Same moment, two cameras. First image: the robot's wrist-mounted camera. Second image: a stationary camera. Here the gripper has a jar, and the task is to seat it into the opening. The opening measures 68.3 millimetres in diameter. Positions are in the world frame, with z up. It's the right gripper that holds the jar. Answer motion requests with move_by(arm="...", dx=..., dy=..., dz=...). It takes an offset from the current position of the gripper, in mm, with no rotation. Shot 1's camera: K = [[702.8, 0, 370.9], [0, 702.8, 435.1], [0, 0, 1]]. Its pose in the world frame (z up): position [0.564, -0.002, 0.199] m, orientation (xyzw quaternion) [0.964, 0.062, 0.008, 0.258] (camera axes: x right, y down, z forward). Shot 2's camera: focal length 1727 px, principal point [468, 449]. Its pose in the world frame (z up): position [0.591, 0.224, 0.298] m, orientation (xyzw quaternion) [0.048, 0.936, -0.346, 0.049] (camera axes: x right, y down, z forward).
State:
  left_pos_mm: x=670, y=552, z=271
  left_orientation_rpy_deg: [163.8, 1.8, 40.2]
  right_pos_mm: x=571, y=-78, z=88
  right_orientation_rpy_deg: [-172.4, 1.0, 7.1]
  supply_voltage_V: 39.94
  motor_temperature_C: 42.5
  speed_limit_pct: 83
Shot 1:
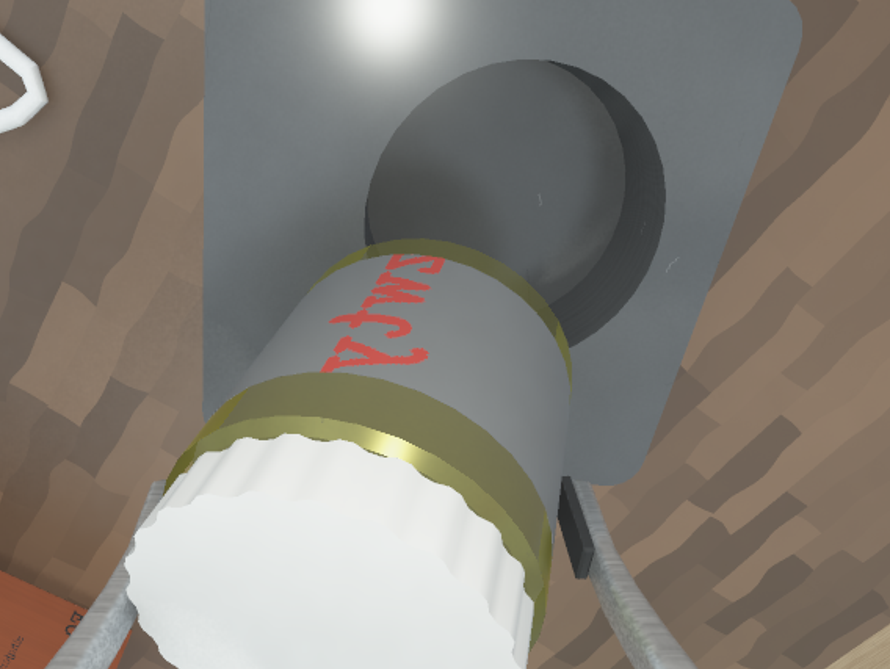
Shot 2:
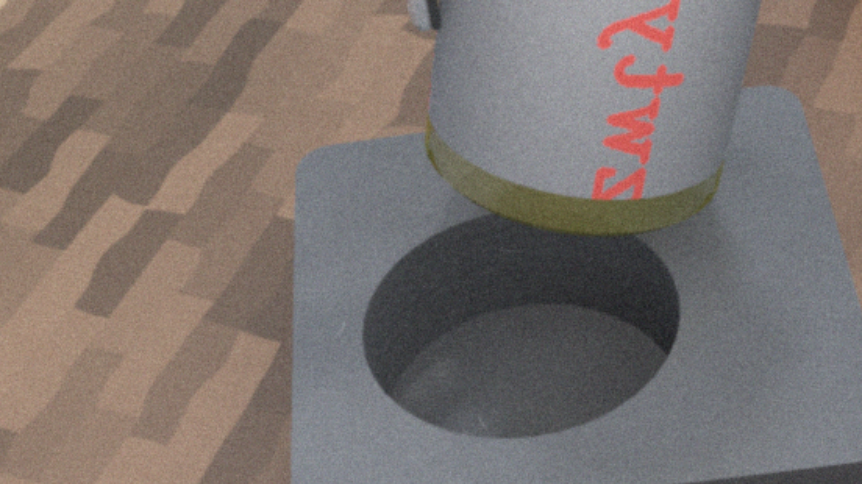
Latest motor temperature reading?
42.5 C

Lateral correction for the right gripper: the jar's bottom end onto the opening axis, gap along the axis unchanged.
move_by(arm="right", dx=15, dy=31, dz=0)
